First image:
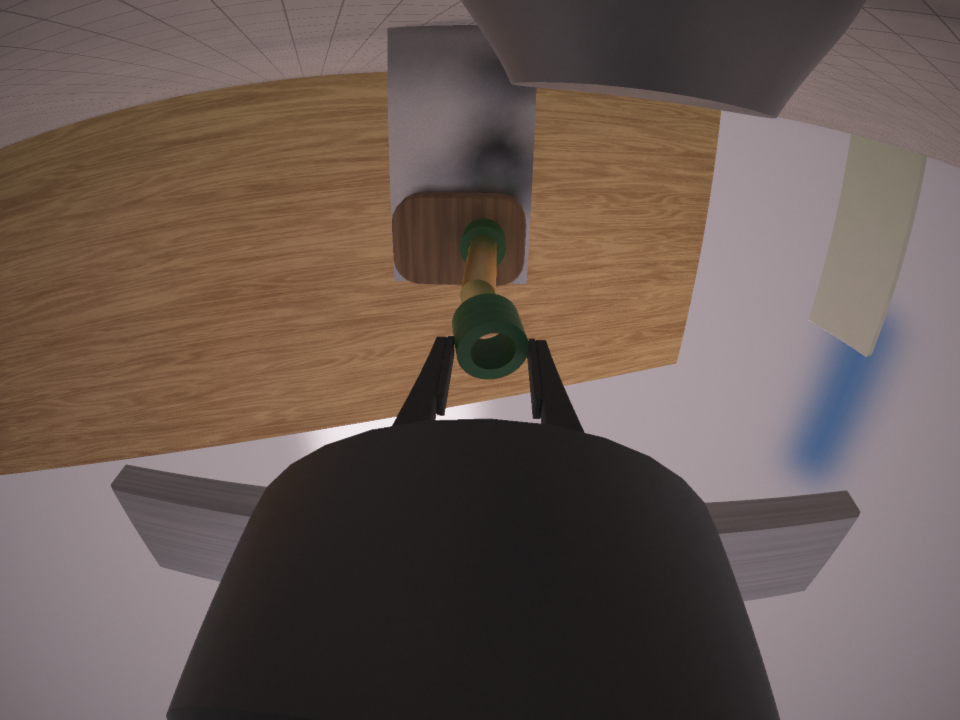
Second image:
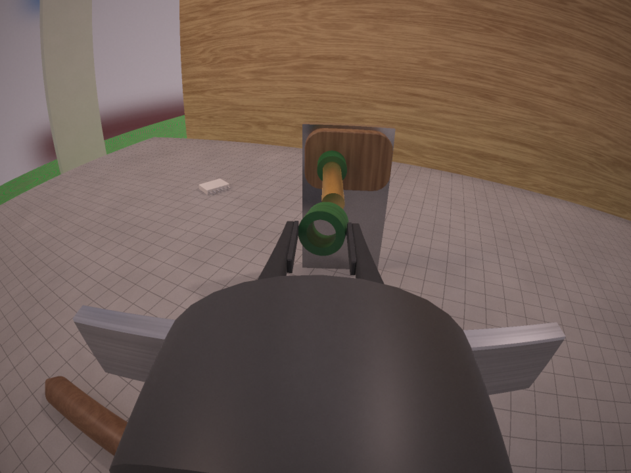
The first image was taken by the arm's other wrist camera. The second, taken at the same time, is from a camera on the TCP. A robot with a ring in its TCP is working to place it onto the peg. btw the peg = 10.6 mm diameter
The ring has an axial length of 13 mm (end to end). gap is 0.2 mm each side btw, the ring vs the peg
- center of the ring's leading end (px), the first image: (485,321)
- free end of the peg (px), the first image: (477,296)
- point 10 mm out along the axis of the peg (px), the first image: (476,310)
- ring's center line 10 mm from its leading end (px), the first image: (491,344)
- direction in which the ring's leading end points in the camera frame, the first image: [-0.14, -0.63, 0.77]
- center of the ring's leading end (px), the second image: (327,222)
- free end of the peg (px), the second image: (333,203)
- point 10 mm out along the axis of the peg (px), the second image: (333,213)
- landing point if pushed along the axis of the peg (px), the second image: (327,204)
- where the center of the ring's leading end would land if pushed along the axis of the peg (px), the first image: (487,295)
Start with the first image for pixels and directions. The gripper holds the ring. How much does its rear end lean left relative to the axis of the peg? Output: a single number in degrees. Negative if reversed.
-10
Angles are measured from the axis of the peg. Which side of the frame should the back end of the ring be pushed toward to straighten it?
Left
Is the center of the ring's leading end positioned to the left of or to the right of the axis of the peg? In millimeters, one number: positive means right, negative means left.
2.6
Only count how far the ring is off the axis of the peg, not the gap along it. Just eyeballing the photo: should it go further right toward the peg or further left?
It should go further left.
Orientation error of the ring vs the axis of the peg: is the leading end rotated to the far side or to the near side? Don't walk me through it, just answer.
near side
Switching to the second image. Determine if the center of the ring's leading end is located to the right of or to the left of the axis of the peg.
left
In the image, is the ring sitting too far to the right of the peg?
No
